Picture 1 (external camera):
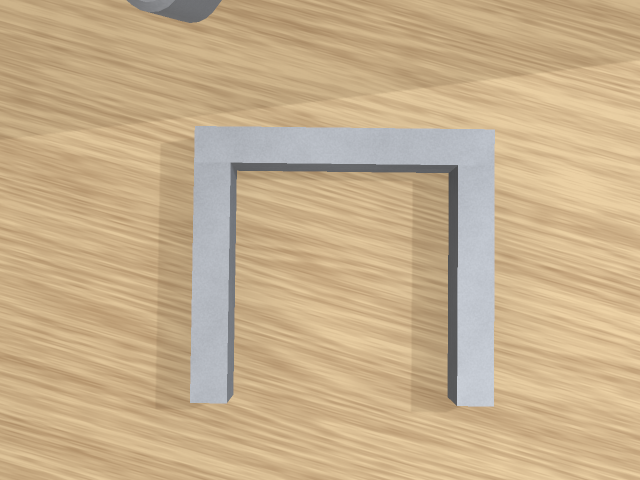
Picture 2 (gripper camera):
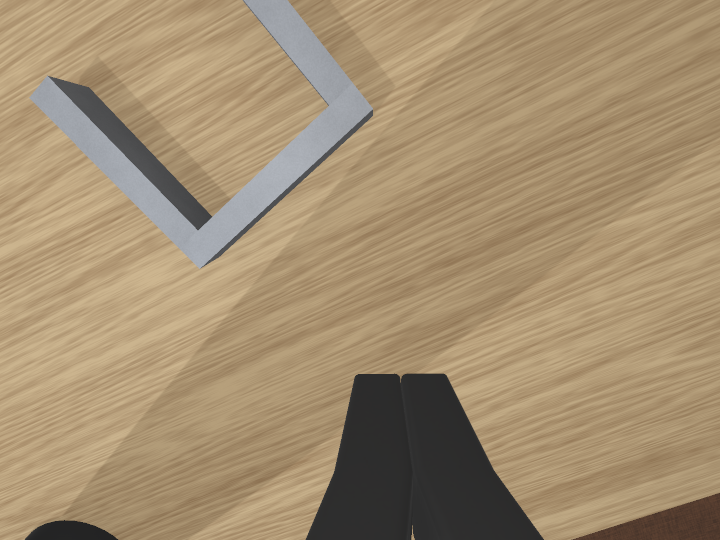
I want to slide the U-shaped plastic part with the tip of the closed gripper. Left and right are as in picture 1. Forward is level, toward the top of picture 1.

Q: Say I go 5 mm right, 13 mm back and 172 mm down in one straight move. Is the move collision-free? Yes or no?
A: No
